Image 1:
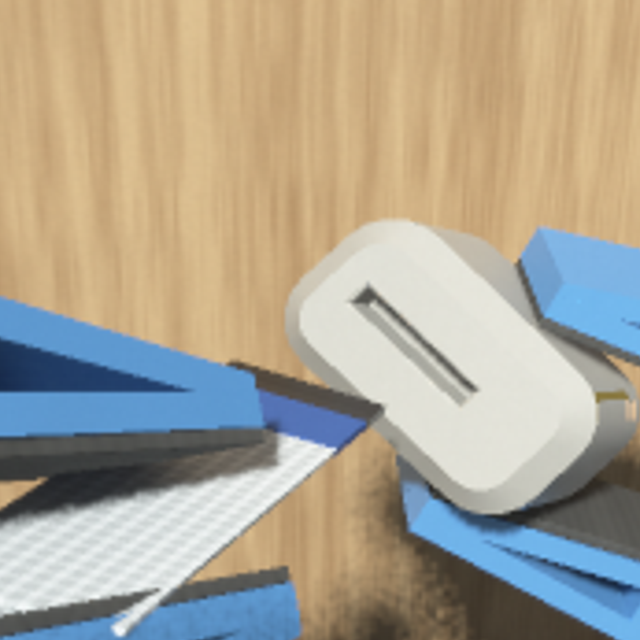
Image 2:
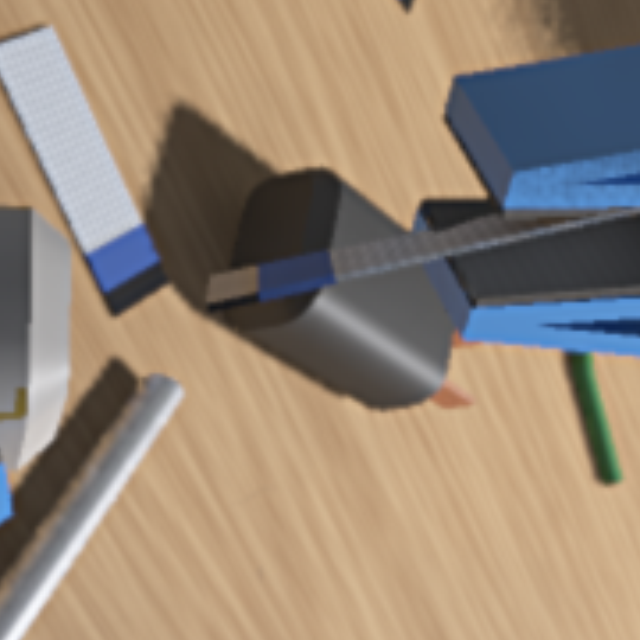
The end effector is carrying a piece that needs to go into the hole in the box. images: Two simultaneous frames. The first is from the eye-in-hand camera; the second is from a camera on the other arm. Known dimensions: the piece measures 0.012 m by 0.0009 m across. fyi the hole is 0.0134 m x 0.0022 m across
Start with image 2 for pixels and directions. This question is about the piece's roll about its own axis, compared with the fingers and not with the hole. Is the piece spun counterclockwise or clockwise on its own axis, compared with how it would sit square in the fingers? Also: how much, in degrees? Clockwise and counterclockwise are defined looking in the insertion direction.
clockwise, 30°

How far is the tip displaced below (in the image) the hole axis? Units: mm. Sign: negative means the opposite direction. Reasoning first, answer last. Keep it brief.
Tip at [209, 294], hole at [58, 354]
Gap along the axis ≈ 11.0 mm
Pushed straight in, it lands at [59, 293]
Its miss has a component of 61.7 px toward the top of the picture
Scale that way ≈ 12.29 px/mm
Offset = 61.7 / 12.29 = 5.0 mm
So: -5.0

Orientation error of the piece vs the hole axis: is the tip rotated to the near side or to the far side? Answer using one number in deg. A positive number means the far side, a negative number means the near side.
12

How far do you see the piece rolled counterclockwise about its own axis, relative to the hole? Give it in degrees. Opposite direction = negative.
25

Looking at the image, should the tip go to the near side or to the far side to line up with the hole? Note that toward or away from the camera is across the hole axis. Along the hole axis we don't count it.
near side

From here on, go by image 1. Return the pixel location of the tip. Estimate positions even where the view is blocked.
[309, 387]

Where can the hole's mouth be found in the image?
[412, 346]

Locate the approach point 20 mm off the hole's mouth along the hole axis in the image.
[299, 342]

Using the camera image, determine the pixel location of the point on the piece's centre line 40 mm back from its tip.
[15, 603]

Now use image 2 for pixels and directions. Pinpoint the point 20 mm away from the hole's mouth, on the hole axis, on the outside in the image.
[324, 351]

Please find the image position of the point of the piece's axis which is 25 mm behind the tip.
[504, 227]

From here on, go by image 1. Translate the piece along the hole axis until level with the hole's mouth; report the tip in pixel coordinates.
[371, 386]

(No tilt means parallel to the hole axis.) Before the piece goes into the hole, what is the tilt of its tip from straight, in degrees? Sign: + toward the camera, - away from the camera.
-2°

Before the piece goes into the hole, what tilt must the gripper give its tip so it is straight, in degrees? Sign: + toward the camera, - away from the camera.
+2°
